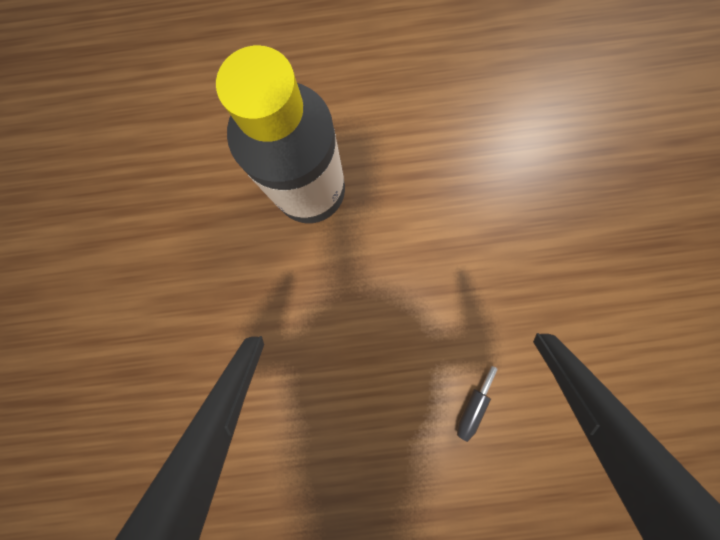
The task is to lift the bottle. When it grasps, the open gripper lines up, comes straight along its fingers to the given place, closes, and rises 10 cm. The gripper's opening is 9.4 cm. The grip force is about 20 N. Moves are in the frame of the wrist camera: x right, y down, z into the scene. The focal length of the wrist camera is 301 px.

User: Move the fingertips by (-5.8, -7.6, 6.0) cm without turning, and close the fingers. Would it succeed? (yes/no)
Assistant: yes
